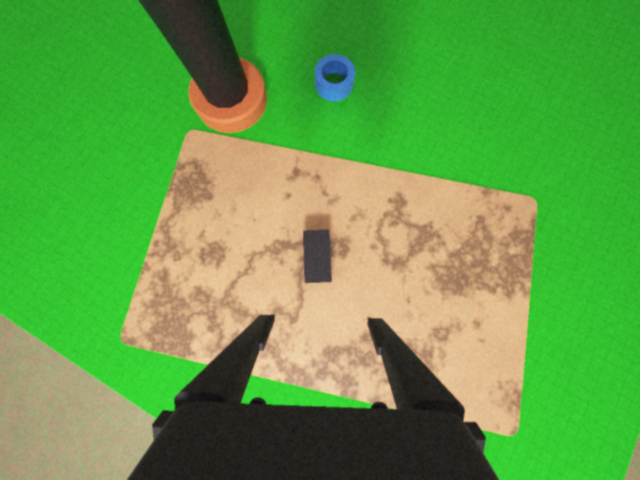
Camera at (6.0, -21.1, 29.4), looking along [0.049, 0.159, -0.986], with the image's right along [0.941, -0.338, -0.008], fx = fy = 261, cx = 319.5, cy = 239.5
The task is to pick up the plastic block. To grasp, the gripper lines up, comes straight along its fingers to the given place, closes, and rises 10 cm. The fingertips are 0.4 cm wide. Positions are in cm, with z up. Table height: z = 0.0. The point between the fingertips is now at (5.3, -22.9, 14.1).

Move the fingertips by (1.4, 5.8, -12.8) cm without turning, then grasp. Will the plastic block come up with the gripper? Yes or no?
Yes

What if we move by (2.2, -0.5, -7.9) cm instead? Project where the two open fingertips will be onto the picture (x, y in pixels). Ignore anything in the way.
(317, 302) and (377, 304)

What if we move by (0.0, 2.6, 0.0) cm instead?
(261, 273) and (350, 276)

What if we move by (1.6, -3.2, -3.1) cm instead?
(320, 349) and (398, 352)

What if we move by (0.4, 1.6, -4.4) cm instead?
(284, 286) and (354, 288)

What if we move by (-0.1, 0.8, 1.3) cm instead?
(264, 306) and (363, 309)

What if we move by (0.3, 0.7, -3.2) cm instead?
(284, 300) and (360, 303)

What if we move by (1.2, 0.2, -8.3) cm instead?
(304, 298) and (363, 300)

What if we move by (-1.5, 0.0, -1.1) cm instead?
(255, 323) and (341, 326)
